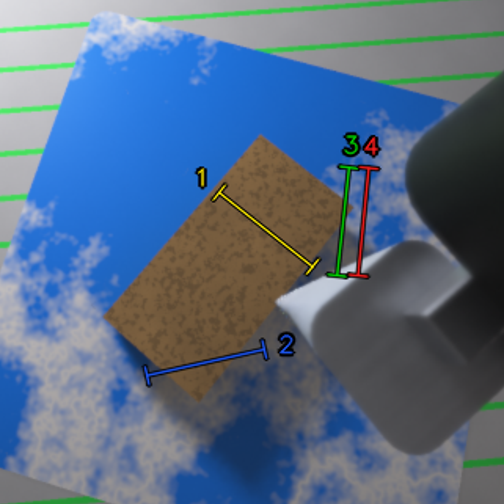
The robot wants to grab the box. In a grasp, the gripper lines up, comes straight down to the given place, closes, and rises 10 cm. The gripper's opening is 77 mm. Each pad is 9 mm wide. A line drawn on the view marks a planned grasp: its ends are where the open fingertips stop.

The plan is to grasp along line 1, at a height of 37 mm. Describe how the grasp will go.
The fingers miss it, and close on air.
